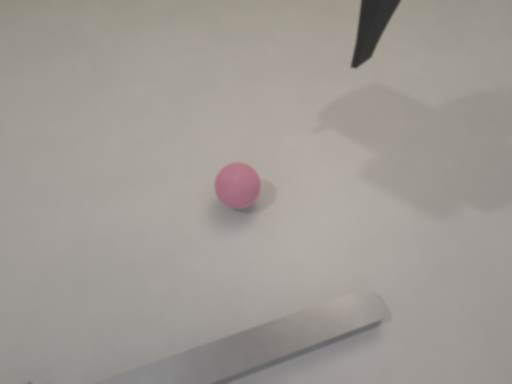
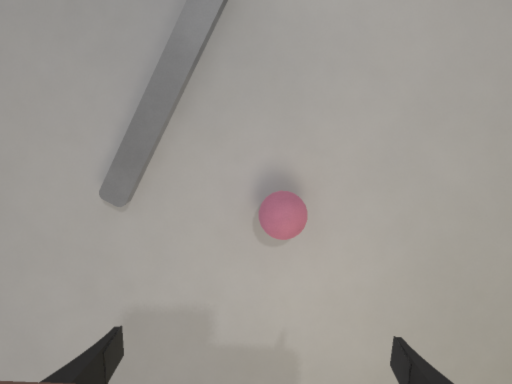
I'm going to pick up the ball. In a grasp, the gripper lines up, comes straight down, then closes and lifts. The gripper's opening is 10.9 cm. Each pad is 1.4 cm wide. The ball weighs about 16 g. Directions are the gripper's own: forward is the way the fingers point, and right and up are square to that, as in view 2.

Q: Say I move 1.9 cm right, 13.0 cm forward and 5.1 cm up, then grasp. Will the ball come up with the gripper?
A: No.

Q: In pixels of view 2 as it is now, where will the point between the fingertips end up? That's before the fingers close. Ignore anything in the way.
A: (287, 169)

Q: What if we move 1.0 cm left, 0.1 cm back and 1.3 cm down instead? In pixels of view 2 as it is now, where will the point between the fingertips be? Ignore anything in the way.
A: (231, 373)

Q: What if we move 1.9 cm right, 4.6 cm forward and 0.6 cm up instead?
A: (294, 279)
